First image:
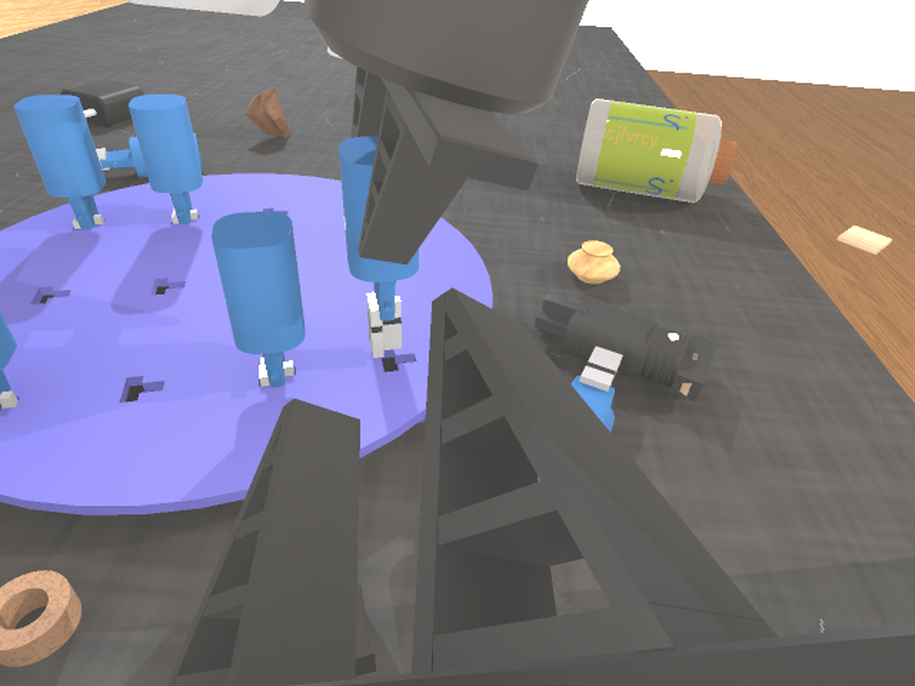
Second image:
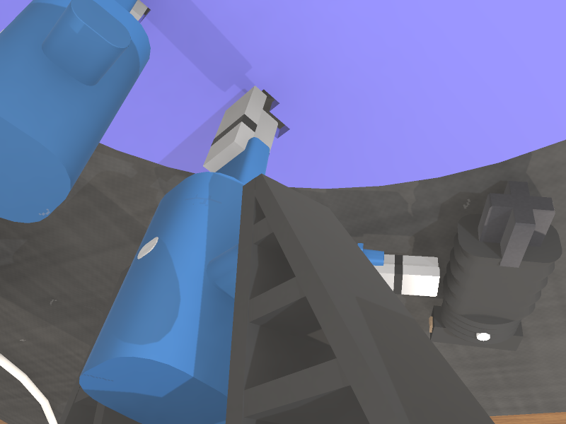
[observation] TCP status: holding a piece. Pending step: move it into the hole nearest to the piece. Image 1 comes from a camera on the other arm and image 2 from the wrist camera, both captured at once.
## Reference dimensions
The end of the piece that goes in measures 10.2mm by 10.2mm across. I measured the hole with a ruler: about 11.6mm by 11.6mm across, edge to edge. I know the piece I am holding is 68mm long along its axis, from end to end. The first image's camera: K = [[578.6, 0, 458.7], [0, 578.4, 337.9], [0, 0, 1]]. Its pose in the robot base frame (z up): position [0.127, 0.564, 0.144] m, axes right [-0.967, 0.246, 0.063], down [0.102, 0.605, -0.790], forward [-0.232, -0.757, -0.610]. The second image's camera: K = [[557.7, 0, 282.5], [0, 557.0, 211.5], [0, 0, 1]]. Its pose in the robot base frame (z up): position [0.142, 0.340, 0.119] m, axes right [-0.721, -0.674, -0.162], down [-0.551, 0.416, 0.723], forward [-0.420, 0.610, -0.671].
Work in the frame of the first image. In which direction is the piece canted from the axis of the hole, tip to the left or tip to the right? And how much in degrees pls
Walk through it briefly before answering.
Tip at [386, 347]
30 mm back along its center line: [383, 271]
If it were straight, that would be at [384, 271]
The difference has a component of 1.5 px to the left
At about 3.27 px/mm, that's 1.5 / 3.27 = 0.5 mm
Its tail end leans asin(0.5 / 30) = 1° that way, so its tip points to the right
Answer: 1 deg right
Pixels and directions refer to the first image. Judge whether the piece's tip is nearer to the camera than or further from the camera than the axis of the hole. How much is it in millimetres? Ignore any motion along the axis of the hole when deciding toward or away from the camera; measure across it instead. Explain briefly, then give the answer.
The first image: tip at [386, 347], hole at [398, 359]
The second image: tip at [257, 111], hole at [265, 118]
Let g be the gap along the axis, d the offset away from the first image's camera, and s the offset to the right in the first image
s ≈ -4.3 mm
In the first image it looks 4.0 mm out along the axis: 0.77 g + 0.64 d + 0.01 s = 4.0
In the second image it looks -0.9 mm out along the axis: 0.63 g - 0.62 d + 0.47 s = -0.9
Solving: g = 3.7 mm, d = 1.9 mm
Answer: 1.9 mm further
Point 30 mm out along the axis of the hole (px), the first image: [398, 285]
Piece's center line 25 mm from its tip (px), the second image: [231, 188]
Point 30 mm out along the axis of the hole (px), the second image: [238, 211]
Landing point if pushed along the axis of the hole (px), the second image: [260, 102]
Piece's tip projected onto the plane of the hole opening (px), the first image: [386, 355]
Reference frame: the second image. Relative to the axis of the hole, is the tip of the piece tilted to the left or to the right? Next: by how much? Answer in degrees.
1 deg right
